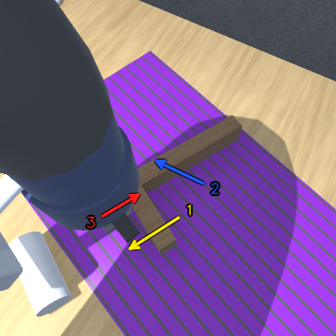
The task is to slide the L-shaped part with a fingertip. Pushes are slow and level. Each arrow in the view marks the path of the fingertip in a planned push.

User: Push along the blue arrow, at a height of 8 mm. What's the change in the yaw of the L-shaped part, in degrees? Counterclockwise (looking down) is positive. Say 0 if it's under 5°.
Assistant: 22
